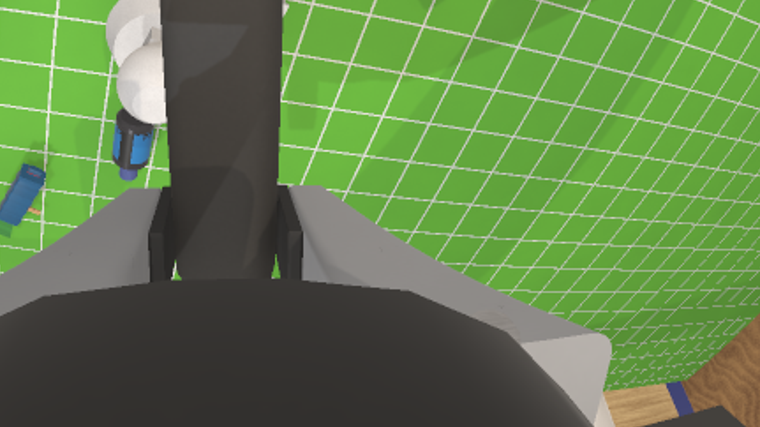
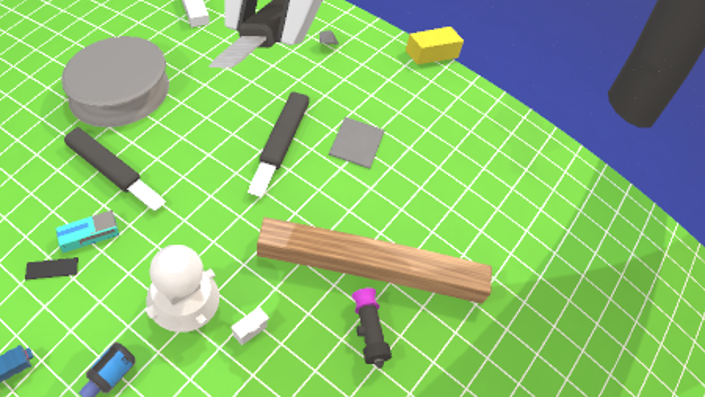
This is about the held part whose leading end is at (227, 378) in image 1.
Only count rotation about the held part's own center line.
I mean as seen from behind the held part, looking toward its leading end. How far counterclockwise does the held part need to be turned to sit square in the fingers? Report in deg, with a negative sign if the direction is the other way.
14

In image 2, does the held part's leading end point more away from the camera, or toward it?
Toward
